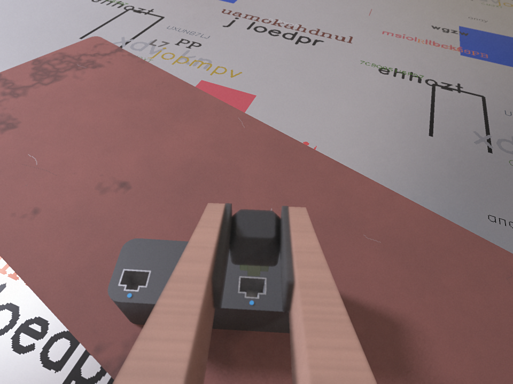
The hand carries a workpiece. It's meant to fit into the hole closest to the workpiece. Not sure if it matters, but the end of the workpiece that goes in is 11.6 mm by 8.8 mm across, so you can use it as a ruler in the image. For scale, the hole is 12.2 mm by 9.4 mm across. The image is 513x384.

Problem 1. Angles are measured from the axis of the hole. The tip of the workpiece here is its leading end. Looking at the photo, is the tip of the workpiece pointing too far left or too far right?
It's pointing too far right.
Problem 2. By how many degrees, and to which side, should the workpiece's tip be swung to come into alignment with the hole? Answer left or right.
2 degrees, left
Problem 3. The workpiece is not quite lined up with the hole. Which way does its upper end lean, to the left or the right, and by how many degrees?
To the left, 2°
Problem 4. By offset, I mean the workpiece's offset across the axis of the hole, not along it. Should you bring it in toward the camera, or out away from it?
Out away from it
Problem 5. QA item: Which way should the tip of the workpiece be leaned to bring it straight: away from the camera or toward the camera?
The tip should be leaned 4° toward the camera.
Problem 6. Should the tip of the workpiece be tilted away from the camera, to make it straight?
No
